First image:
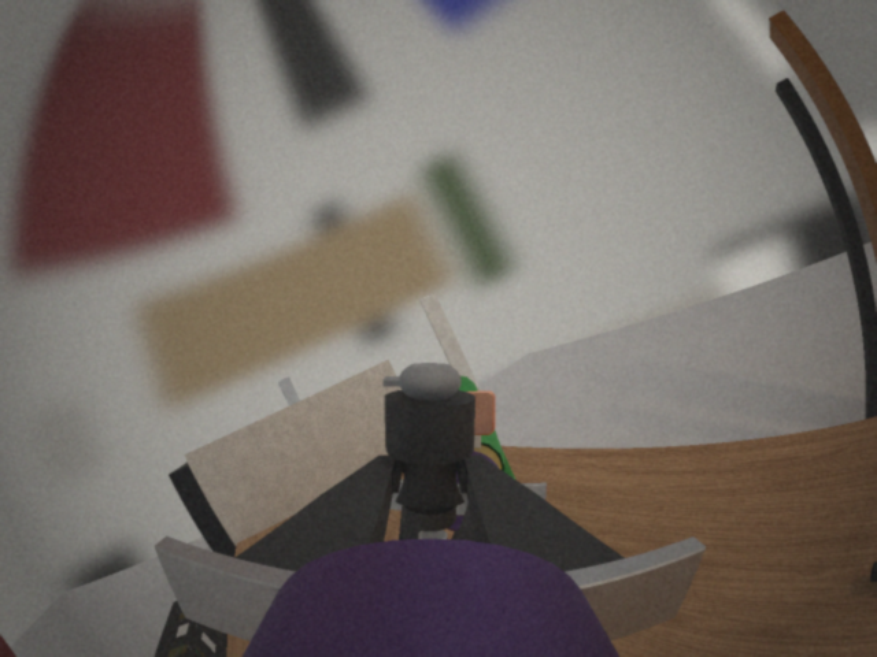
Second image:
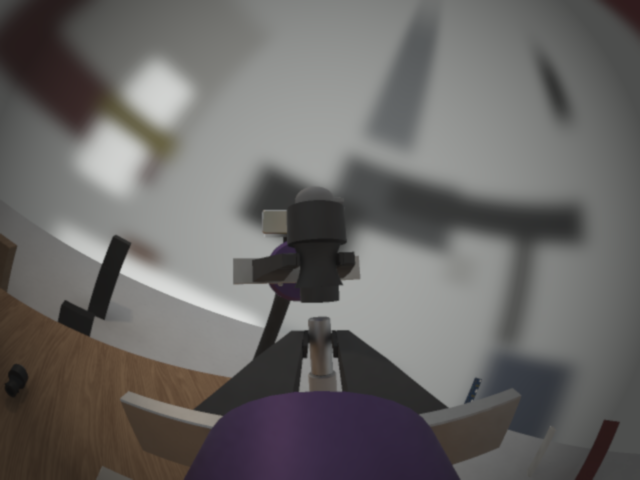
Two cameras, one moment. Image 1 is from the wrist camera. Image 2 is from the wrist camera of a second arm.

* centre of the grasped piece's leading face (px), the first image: [429, 518]
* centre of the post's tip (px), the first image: [433, 533]
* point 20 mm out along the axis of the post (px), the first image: [433, 497]
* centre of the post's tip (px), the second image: [319, 317]
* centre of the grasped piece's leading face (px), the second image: [320, 301]
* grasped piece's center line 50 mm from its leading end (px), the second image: [315, 220]
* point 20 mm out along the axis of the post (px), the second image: [317, 284]
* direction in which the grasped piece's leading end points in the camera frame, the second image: [0.05, 0.98, -0.18]
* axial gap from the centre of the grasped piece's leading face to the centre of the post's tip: 9.7 mm
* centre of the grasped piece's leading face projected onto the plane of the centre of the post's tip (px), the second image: [321, 317]
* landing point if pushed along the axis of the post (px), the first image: [429, 535]
